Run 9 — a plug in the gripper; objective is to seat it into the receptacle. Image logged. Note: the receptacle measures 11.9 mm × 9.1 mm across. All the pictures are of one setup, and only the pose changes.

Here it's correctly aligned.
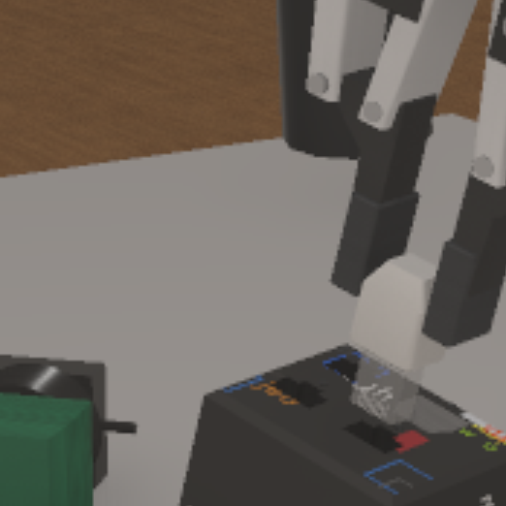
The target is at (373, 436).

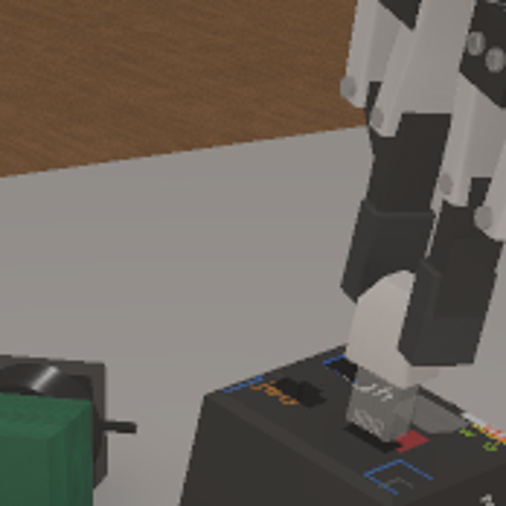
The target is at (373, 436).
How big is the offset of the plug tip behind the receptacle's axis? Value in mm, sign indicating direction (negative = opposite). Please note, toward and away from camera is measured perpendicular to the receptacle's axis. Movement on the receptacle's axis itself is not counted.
0.0

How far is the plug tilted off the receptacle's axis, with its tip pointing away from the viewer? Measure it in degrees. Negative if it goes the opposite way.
0

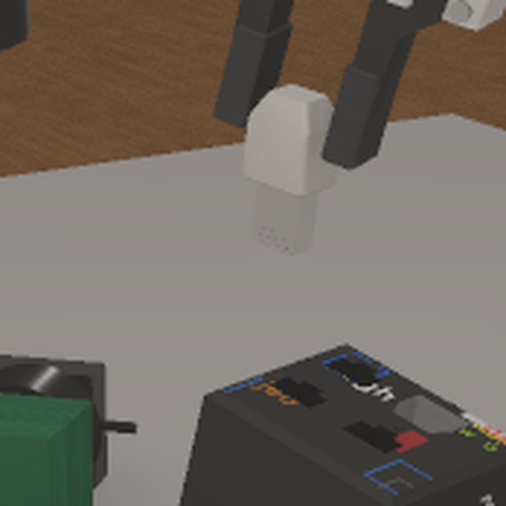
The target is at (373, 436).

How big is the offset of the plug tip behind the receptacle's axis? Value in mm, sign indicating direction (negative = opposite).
19.2

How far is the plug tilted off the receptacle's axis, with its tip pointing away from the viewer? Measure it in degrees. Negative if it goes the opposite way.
-3

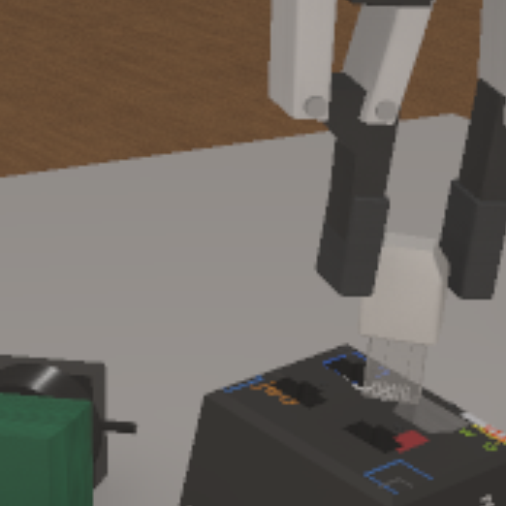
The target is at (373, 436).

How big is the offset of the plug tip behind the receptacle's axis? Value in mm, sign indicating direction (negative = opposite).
-1.2

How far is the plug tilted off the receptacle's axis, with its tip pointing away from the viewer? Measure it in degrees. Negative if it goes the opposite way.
-4

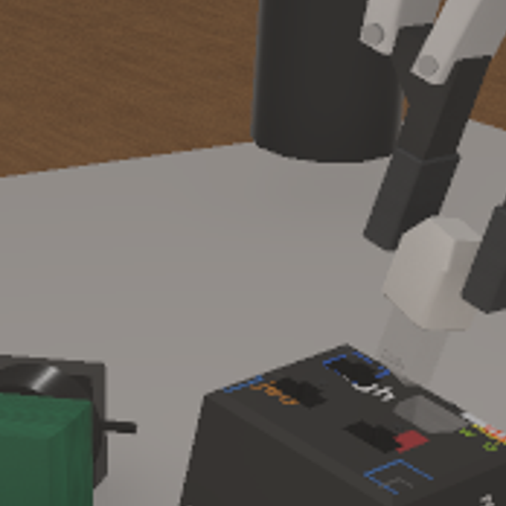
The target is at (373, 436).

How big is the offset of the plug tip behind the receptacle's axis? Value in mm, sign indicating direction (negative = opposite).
1.8

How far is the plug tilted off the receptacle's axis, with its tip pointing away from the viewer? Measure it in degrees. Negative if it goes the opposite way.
-2
